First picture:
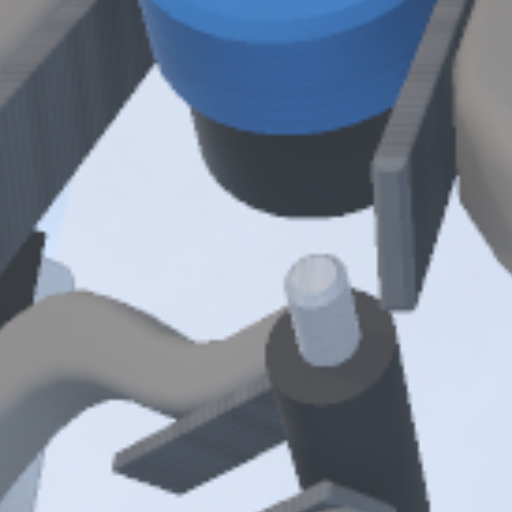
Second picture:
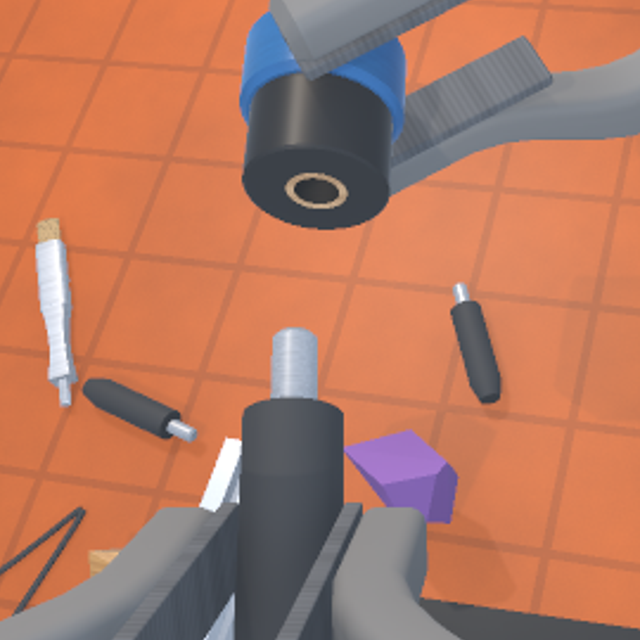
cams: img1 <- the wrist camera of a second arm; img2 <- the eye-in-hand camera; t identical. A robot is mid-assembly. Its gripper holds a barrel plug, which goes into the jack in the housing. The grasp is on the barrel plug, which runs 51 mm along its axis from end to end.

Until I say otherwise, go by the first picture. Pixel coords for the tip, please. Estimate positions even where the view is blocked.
(314,274)
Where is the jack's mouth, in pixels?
(327,113)
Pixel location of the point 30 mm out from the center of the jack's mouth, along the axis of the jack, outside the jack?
(359,314)
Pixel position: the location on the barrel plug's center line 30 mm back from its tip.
(356,451)
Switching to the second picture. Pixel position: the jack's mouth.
(316,191)
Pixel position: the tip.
(295,333)
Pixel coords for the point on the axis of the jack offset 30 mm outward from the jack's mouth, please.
(300,391)
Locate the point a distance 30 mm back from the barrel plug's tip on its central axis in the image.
(290,571)
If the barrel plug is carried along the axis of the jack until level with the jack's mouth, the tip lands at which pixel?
(308,176)
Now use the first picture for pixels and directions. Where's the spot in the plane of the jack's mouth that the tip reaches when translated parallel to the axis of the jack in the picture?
(283,112)
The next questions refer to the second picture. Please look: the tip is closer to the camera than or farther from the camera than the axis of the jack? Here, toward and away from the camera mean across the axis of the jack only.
Closer
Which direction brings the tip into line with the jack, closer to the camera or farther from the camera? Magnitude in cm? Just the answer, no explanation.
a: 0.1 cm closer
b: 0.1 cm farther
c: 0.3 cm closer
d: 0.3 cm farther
d
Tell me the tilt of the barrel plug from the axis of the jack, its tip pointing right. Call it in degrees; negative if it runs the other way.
-3.1
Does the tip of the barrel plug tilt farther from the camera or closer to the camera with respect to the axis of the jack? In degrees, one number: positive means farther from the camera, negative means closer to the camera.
-1.4
